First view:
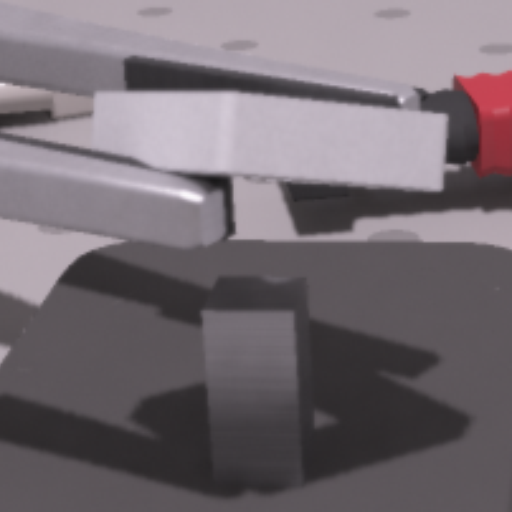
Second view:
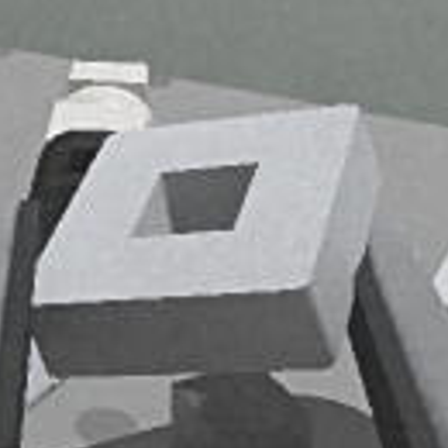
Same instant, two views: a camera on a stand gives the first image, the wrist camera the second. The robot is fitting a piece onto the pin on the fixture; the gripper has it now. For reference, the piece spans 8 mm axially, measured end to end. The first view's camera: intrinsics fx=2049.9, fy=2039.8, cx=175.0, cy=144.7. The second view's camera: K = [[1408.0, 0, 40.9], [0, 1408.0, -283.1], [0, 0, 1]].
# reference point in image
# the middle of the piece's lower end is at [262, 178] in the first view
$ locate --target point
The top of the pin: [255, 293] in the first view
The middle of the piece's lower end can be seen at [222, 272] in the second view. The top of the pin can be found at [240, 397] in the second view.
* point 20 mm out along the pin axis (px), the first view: [244, 123]
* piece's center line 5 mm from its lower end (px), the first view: [265, 134]
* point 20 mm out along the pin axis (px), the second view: [245, 207]
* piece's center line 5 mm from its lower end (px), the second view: [206, 229]
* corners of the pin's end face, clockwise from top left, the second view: [171, 382], [255, 360], [312, 413], [223, 439]
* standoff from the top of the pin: 13 mm
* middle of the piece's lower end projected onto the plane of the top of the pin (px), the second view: [218, 395]
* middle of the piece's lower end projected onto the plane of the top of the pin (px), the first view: [268, 287]

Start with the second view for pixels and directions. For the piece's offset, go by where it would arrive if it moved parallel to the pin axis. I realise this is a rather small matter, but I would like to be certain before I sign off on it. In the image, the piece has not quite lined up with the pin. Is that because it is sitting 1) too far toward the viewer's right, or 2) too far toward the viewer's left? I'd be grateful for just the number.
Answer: 2

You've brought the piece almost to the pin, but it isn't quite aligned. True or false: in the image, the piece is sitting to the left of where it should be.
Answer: True

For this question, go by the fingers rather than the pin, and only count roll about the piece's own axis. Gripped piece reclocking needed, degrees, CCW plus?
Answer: +19°

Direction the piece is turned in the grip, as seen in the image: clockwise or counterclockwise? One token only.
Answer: clockwise

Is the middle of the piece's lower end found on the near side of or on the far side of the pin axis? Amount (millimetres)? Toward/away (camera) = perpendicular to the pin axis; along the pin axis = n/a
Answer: 0 mm

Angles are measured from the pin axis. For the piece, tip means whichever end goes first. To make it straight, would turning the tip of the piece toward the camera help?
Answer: Yes

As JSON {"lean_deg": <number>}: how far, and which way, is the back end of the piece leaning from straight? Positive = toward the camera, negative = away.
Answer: {"lean_deg": 8}

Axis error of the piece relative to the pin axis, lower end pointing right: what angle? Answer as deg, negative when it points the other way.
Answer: 19

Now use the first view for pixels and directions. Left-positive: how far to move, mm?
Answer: 2 mm

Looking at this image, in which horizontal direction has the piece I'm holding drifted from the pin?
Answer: To the right.

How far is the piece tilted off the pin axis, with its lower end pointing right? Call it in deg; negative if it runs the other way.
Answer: -8

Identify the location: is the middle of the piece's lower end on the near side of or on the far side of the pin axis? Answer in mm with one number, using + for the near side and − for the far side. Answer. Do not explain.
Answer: -2

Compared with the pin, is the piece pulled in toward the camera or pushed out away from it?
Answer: Pushed out
